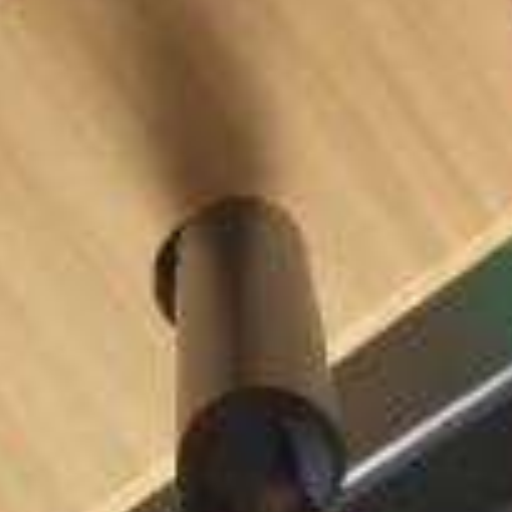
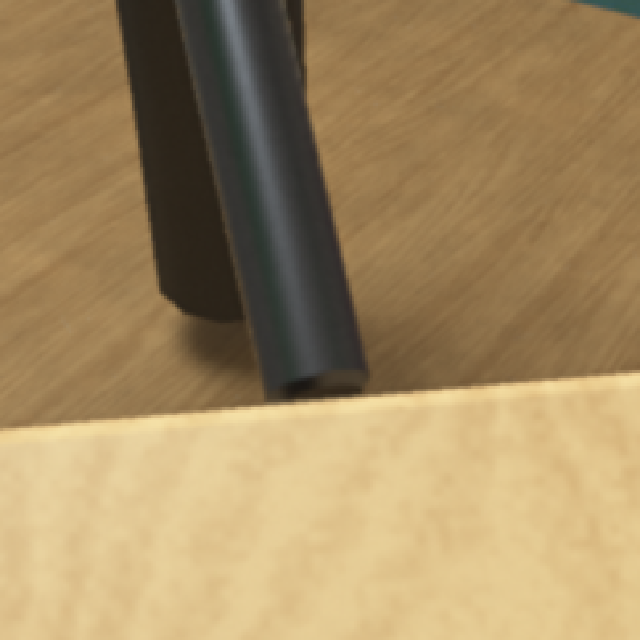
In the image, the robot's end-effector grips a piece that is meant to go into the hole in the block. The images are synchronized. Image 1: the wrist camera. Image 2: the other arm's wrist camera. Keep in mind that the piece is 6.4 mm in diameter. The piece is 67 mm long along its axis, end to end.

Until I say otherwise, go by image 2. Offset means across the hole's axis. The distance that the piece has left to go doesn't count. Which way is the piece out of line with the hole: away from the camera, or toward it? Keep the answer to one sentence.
It is out of line away from the camera.
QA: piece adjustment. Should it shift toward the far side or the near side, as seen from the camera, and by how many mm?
Near side, 0.8 mm
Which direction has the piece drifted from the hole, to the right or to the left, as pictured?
It has drifted to the right.
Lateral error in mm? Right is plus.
1.6 mm
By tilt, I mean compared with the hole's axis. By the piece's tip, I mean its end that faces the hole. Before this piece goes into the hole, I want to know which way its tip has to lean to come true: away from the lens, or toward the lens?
Toward the lens
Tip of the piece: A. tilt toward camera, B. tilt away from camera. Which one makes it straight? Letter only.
A
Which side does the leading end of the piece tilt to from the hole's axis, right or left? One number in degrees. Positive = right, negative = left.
5
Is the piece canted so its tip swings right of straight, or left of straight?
Right
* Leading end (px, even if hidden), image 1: [242, 256]
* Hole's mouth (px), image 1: [219, 279]
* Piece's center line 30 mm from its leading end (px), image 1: [261, 472]
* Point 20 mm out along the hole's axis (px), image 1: [230, 340]
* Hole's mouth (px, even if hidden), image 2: [298, 445]
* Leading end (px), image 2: [320, 400]
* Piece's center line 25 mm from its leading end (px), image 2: [230, 8]
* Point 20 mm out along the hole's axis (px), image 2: [255, 141]
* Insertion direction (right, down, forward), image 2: [0.13, 0.97, -0.22]
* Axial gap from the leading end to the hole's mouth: 2.9 mm
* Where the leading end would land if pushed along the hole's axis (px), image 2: [327, 446]
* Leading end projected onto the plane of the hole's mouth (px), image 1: [240, 249]
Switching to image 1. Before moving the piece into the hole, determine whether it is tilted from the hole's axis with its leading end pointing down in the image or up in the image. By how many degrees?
Up, 9°
